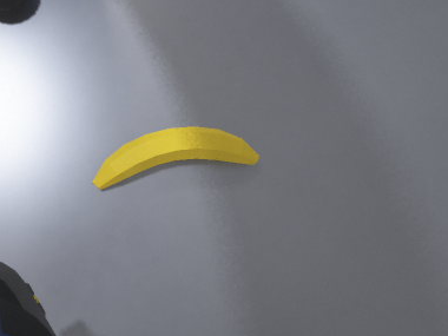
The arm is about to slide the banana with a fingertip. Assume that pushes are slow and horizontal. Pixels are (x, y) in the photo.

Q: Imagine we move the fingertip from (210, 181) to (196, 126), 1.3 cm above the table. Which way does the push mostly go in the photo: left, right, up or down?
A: up

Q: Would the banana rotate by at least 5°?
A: Yes.
